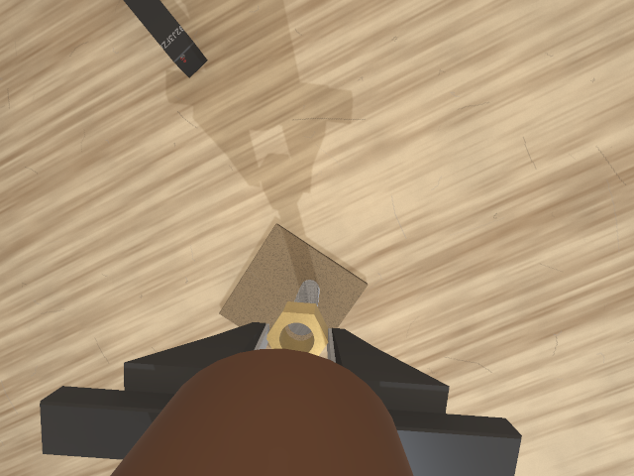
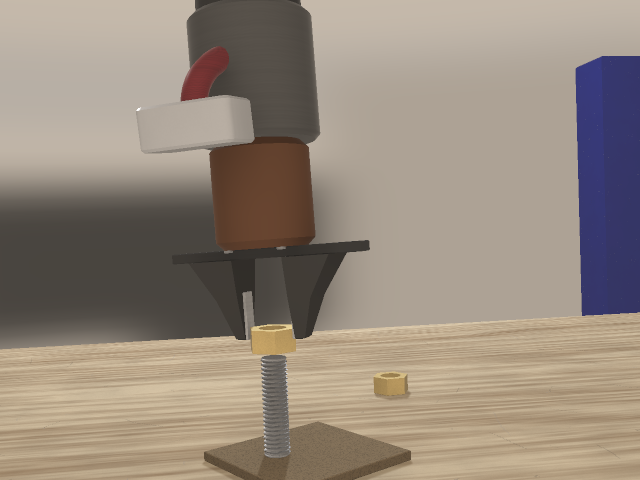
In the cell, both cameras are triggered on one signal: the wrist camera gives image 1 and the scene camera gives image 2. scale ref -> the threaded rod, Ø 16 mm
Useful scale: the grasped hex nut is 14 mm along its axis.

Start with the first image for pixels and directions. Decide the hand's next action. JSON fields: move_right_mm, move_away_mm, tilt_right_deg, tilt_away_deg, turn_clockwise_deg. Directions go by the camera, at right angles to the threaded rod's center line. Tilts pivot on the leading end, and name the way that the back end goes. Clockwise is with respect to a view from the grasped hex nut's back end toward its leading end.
{"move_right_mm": 0.0, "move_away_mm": 0.1, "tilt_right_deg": 0, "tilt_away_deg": 0, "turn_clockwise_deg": 0}
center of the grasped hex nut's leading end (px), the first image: (300, 325)
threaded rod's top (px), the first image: (301, 322)
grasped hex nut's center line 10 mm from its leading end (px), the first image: (297, 335)
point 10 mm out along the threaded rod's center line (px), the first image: (298, 331)
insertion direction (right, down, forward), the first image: [0.05, -0.09, 1.00]
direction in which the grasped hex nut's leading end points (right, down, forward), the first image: [0.05, -0.09, 1.00]
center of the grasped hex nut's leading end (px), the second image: (273, 350)
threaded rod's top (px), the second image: (273, 357)
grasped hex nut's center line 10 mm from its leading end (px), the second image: (272, 333)
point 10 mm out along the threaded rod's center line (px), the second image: (273, 340)
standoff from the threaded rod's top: 4.0 mm
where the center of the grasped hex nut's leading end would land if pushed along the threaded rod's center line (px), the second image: (273, 357)
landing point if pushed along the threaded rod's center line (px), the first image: (301, 322)
